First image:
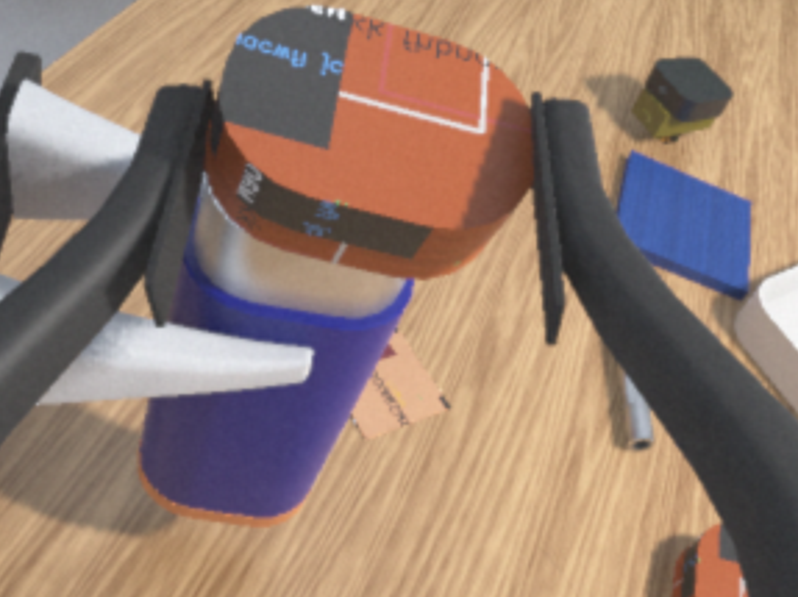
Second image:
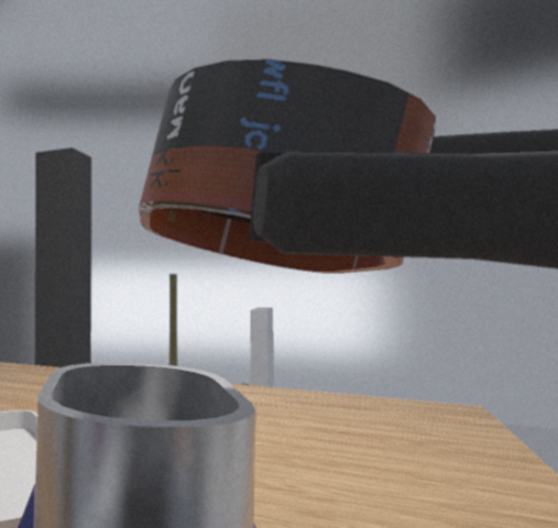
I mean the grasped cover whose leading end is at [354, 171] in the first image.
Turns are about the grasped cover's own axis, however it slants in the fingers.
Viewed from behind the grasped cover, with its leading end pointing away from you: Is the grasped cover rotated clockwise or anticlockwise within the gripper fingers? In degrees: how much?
4° clockwise
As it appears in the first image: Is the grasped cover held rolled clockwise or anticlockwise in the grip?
clockwise
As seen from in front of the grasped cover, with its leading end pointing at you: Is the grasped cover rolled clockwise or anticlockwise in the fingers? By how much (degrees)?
4° anticlockwise
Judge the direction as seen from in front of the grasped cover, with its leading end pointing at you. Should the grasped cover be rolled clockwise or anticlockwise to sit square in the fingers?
clockwise
